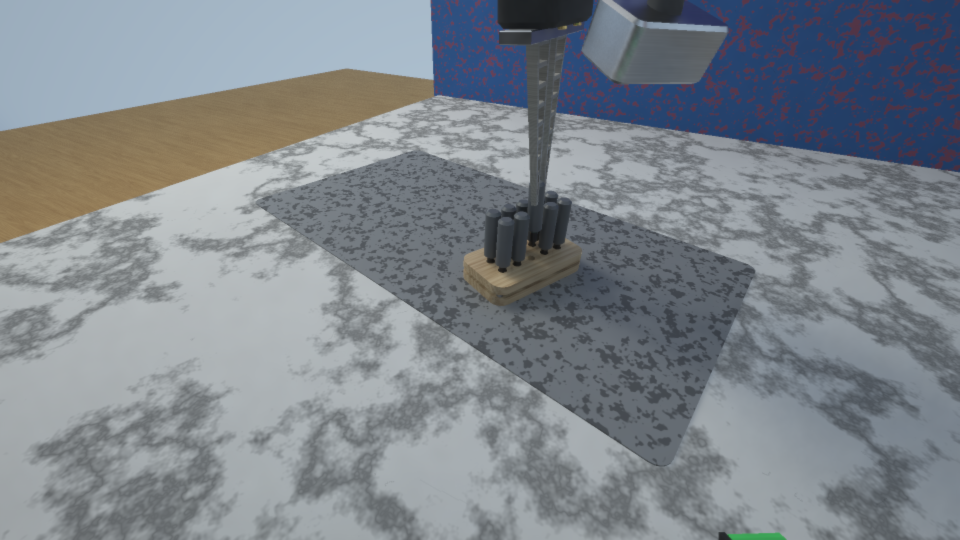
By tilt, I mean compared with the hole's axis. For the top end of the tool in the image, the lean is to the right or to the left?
left

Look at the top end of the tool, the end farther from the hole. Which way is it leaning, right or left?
Left

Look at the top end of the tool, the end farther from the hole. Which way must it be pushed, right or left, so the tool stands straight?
Right
